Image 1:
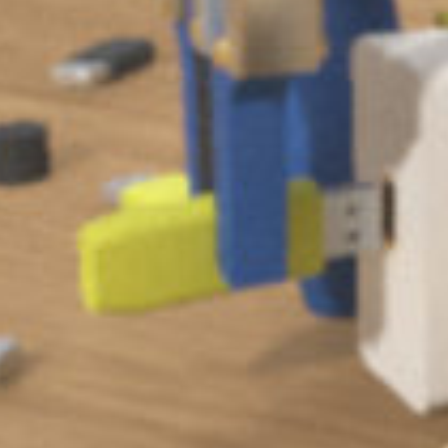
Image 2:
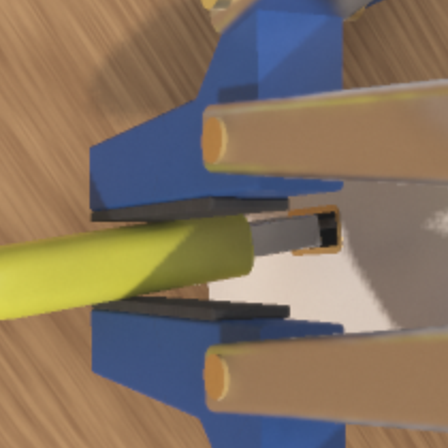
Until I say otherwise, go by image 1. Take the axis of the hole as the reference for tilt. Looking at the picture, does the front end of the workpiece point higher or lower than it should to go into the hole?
higher

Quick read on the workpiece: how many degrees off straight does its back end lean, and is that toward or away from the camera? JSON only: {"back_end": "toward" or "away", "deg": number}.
{"back_end": "toward", "deg": 4}
